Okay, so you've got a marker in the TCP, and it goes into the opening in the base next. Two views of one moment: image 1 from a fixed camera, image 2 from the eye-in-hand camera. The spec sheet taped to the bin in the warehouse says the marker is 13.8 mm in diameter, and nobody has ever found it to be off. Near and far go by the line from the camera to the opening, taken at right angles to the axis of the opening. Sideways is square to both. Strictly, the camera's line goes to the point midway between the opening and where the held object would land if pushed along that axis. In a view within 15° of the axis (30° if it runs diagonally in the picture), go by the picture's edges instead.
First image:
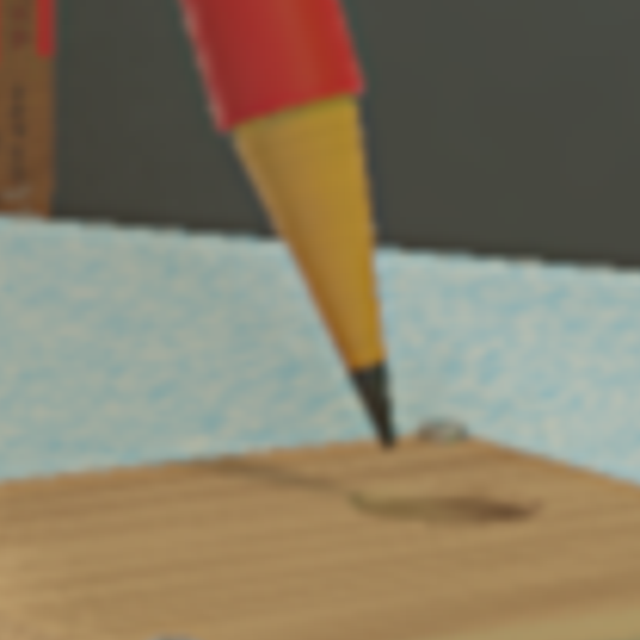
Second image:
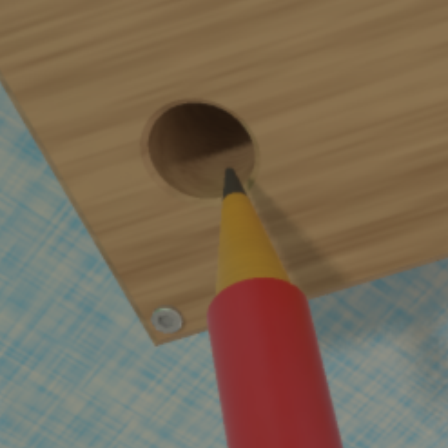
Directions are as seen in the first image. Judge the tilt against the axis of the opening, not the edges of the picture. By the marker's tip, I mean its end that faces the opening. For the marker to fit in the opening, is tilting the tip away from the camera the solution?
Yes
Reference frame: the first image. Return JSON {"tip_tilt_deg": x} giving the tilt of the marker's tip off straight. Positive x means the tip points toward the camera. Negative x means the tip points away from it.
{"tip_tilt_deg": 11}
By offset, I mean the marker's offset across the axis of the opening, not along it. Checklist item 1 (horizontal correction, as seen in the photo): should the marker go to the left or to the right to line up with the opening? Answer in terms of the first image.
Right
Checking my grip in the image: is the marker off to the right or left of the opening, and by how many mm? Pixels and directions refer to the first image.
Left, 5.1 mm
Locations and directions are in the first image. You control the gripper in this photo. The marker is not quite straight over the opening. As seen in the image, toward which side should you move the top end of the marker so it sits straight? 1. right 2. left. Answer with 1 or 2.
1
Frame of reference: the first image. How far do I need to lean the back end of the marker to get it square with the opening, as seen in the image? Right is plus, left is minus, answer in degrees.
18°
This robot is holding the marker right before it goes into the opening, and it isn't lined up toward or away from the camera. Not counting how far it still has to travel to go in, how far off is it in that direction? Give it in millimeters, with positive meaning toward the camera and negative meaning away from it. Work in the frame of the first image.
+1.0 mm
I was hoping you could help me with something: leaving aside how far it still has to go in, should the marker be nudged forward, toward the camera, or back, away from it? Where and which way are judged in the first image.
back
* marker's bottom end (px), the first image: (390, 449)
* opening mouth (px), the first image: (445, 503)
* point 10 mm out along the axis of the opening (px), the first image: (447, 395)
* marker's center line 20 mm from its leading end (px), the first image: (329, 238)
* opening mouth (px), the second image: (200, 154)
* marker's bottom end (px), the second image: (229, 170)
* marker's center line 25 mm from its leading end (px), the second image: (251, 279)
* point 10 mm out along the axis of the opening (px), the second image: (189, 180)
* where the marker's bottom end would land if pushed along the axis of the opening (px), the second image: (234, 157)
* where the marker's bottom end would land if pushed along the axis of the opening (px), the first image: (389, 504)
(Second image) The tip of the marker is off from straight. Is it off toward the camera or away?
toward
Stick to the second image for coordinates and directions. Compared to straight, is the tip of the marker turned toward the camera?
Yes
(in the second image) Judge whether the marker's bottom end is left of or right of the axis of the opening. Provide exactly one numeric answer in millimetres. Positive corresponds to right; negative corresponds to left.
+4.9
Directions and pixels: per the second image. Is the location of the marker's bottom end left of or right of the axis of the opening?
right
